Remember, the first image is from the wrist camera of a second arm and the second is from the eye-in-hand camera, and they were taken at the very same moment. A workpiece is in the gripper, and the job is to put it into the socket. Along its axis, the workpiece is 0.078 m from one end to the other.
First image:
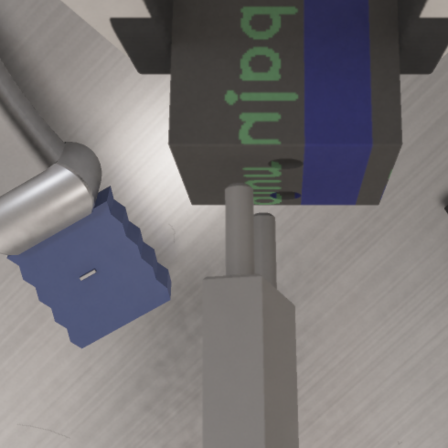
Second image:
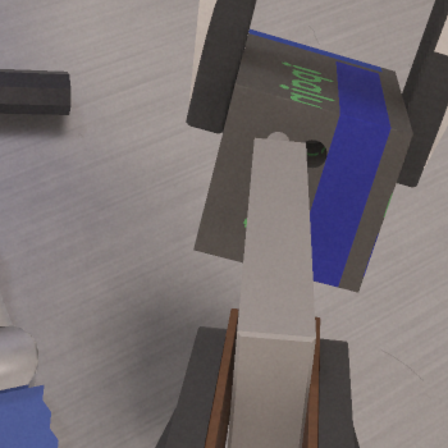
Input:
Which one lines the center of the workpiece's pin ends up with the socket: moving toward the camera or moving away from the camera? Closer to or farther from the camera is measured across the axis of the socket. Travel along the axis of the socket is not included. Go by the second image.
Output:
Away
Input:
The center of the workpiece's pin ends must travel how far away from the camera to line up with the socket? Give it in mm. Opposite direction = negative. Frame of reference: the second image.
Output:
2.8
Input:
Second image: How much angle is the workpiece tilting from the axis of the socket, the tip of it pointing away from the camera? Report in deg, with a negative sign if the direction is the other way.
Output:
-0.2
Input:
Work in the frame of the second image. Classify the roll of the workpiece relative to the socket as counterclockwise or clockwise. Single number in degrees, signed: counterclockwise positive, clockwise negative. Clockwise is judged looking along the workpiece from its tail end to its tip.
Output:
9.8
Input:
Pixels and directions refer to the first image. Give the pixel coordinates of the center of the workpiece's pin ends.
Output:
(251, 201)
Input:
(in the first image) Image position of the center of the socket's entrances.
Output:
(285, 180)
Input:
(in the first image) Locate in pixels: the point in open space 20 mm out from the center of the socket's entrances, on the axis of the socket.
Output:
(285, 306)
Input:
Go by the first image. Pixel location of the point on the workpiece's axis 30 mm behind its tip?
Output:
(254, 397)
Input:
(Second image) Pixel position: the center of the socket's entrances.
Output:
(299, 198)
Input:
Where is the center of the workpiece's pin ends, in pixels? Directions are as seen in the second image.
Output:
(273, 189)
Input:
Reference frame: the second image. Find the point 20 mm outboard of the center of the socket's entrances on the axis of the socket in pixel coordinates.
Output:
(297, 242)
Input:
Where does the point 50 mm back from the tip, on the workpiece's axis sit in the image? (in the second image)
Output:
(269, 323)
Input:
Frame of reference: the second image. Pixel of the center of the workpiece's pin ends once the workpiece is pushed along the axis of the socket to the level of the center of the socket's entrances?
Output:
(274, 182)
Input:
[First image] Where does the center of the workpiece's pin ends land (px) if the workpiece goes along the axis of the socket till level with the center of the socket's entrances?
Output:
(251, 177)
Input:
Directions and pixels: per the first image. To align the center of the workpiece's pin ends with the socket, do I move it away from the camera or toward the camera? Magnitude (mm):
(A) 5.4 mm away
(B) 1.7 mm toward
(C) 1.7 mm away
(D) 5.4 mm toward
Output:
C
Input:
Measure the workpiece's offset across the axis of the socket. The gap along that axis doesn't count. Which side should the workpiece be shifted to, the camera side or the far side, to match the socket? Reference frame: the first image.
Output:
The far side, 1.7 mm.
